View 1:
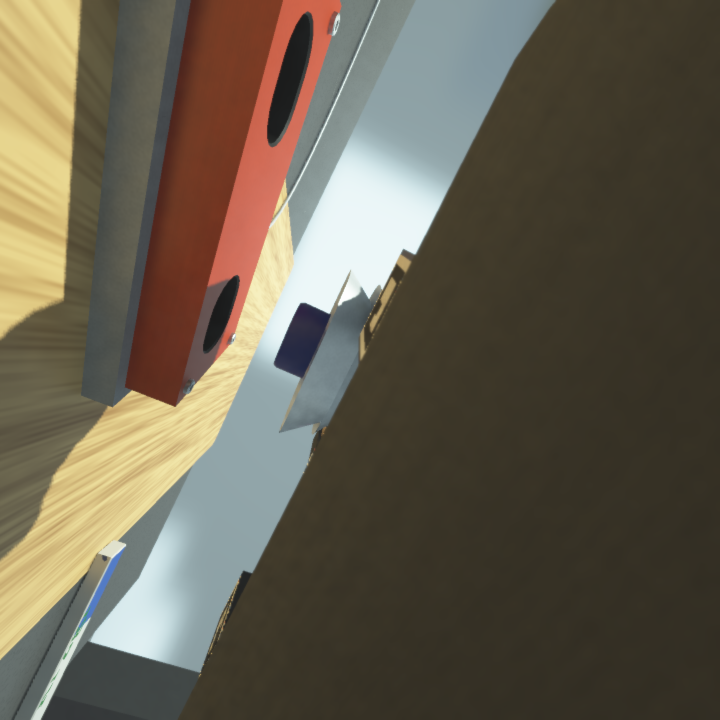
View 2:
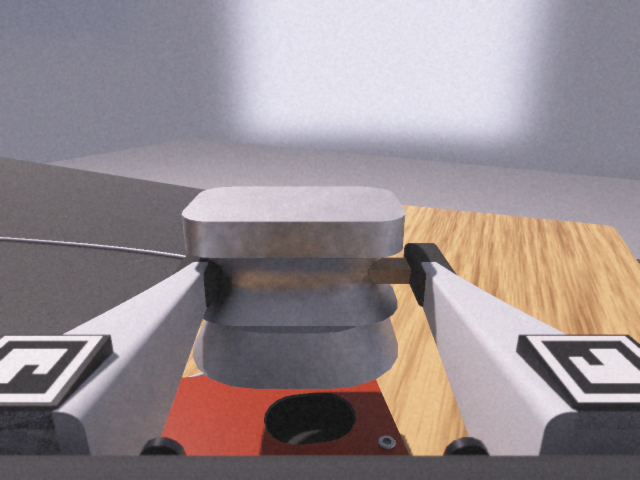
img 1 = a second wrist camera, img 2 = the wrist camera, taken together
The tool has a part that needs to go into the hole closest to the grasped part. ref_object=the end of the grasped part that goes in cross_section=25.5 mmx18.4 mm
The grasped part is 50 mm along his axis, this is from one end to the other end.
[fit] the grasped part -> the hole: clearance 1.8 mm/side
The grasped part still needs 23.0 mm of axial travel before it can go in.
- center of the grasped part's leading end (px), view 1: [287, 333]
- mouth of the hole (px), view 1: [221, 315]
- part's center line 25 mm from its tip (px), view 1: [351, 362]
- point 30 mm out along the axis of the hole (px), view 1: [301, 350]
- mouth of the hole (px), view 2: [310, 416]
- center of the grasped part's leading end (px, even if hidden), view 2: [297, 358]
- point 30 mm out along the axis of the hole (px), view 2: [309, 337]
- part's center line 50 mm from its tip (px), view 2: [295, 203]
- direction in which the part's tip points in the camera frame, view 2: [0.00, 0.94, 0.35]
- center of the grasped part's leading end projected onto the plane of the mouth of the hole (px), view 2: [298, 418]
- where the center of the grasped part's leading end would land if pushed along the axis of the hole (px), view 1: [224, 305]
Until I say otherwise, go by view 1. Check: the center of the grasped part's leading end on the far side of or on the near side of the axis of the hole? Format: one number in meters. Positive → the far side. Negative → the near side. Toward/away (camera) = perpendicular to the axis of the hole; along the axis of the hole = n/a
-0.0020
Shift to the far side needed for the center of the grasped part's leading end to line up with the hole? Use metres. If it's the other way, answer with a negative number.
0.0020
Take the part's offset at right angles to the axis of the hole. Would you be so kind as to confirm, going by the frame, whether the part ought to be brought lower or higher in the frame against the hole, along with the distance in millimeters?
Lower, 3.2 mm
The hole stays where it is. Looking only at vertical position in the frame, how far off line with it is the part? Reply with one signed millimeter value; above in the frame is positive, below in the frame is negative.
+3.2 mm
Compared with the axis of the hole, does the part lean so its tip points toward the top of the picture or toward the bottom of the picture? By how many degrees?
0°
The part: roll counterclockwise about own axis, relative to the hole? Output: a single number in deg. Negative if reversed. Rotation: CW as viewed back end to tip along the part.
-9
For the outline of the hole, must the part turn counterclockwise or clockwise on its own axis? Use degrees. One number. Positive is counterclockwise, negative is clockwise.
9
